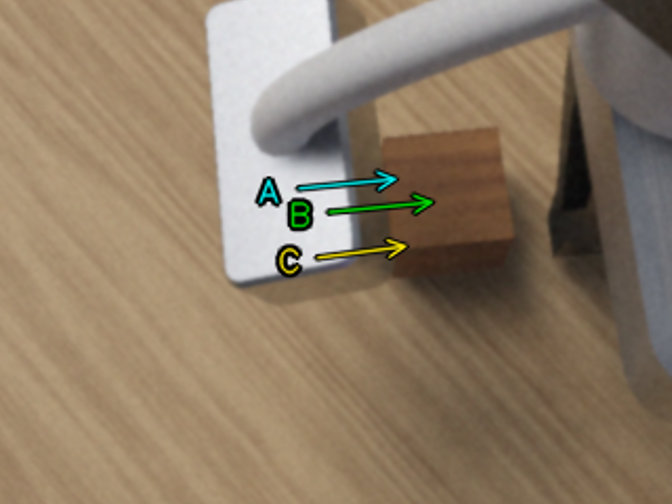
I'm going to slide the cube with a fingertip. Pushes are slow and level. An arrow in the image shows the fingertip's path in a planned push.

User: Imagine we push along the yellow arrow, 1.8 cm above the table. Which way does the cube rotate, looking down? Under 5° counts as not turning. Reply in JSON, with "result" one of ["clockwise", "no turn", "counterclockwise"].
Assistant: {"result": "counterclockwise"}
